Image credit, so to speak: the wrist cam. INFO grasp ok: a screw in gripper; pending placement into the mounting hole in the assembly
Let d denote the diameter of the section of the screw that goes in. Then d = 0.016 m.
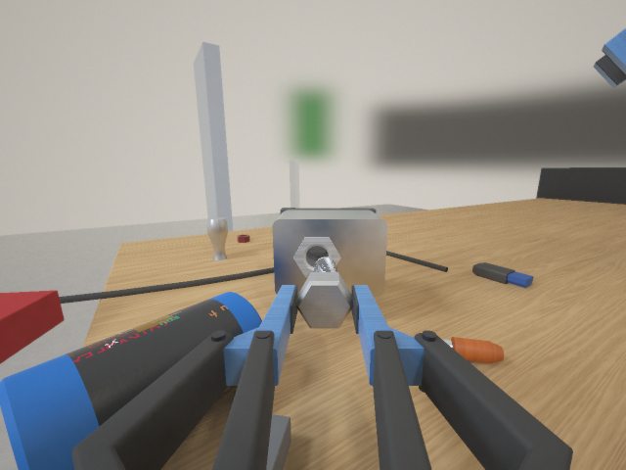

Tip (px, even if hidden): [325, 267]
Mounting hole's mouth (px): [317, 257]
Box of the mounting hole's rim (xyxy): [305, 246, 328, 268]
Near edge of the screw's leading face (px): [325, 257]
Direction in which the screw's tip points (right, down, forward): [0.01, -0.19, 0.98]
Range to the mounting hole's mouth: 21.2 cm
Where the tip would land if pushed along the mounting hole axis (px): [325, 260]
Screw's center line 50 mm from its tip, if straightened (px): [327, 299]
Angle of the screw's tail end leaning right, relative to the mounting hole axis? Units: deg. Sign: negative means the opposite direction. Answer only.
-2
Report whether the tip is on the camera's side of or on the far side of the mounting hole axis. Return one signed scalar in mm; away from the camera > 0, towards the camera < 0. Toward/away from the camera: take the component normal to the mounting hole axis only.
2.1
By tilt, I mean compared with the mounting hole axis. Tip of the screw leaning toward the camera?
No
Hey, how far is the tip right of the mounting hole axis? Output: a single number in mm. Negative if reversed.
5.9
